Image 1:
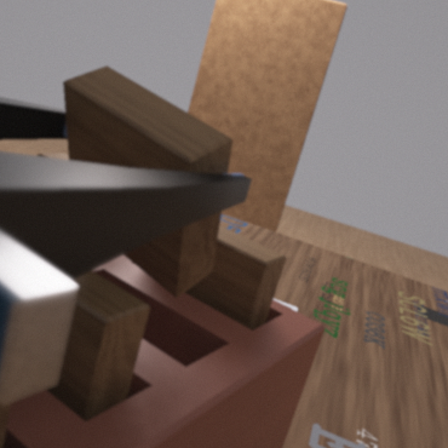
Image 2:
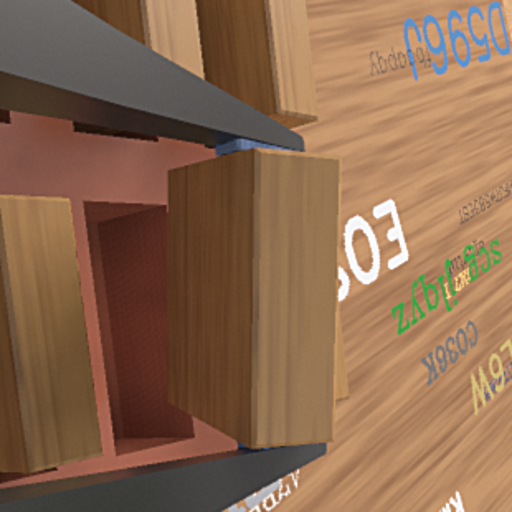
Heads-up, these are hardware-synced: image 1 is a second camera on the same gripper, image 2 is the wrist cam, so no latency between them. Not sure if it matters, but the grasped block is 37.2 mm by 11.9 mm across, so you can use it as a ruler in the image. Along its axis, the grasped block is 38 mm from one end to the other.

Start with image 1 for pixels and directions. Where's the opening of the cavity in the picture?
(139, 311)
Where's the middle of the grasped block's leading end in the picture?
(139, 243)
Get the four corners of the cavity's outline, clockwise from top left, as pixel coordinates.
(53, 281), (103, 268), (229, 343), (186, 367)
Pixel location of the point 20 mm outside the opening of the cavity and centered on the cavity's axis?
(158, 237)
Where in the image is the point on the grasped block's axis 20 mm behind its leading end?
(141, 178)
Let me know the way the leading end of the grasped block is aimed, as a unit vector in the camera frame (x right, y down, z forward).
[-0.09, 0.76, 0.65]
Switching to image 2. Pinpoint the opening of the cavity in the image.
(142, 325)
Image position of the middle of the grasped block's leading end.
(201, 288)
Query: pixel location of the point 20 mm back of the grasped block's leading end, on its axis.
(246, 294)
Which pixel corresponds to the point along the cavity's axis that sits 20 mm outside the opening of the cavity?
(220, 315)
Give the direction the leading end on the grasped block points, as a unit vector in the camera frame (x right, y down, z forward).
[-0.47, -0.13, 0.87]
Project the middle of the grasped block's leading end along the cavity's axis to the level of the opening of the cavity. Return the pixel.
(138, 298)
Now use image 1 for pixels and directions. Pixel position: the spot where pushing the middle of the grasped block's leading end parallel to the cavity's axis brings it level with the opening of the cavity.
(125, 302)
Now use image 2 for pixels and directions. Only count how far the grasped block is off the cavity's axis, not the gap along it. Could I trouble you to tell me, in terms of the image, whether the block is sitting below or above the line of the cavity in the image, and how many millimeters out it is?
Above, 5 mm
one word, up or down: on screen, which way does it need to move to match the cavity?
down
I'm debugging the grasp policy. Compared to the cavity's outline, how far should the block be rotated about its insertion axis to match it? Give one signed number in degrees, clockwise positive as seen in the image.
-3.5°
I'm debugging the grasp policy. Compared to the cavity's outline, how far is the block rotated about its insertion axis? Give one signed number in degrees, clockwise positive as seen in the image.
3.5°
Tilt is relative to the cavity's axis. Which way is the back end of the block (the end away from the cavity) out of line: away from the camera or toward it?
Toward it
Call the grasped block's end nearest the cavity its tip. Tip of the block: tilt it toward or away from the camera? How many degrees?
Toward, 25.4°
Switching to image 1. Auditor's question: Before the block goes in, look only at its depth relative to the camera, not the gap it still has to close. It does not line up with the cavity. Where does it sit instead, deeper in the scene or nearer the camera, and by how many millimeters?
Deeper in the scene, 3 mm
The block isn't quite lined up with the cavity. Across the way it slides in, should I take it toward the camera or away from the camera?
toward
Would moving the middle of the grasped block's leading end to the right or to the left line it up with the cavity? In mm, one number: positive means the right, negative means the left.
4
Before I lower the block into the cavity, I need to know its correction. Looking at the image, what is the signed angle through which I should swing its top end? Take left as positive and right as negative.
-8.2°
